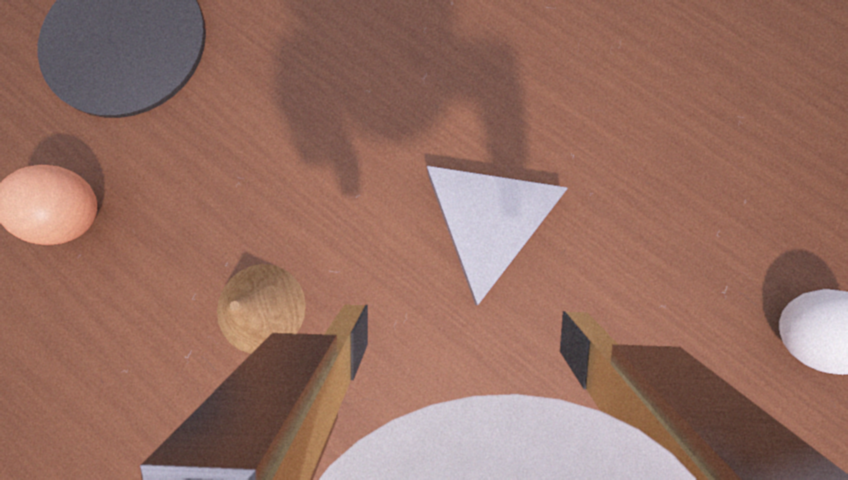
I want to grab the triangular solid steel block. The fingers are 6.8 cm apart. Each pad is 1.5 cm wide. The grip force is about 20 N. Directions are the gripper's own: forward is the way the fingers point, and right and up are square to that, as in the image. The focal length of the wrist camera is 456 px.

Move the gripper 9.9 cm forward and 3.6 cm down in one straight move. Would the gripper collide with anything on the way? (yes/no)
yes
